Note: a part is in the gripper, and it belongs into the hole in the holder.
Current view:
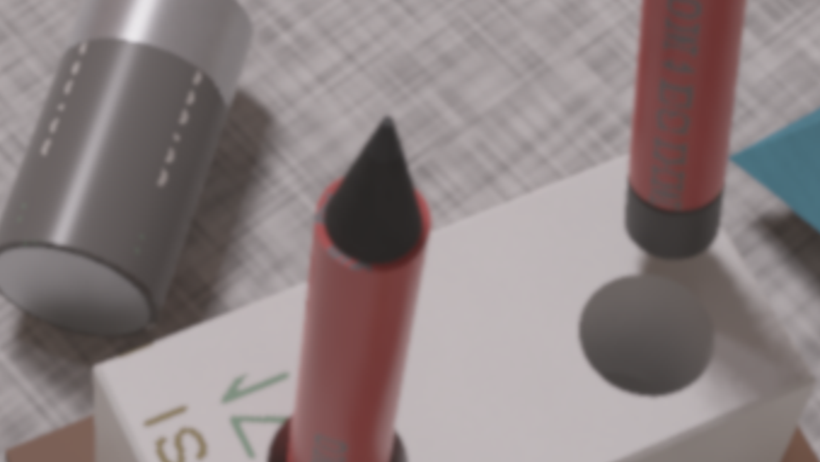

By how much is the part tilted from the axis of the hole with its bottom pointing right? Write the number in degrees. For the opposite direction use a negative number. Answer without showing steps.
8
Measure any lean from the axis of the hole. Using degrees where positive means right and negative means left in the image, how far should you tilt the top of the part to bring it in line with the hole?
8°
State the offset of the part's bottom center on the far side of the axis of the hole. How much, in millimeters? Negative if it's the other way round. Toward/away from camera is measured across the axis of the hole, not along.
11.4
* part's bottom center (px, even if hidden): (671, 227)
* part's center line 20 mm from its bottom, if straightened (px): (700, 141)
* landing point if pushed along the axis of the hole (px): (662, 252)
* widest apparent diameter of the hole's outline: 139 px
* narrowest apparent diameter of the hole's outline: 121 px
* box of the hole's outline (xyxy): [578, 273, 714, 397]
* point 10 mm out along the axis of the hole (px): (659, 295)
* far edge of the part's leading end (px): (681, 198)
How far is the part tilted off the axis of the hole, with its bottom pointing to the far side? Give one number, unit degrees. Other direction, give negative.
-8
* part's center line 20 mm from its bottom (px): (682, 116)
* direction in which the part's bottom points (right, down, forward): [0.01, 0.64, 0.76]
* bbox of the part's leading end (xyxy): [631, 197, 710, 258]
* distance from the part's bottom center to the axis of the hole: 11.4 mm
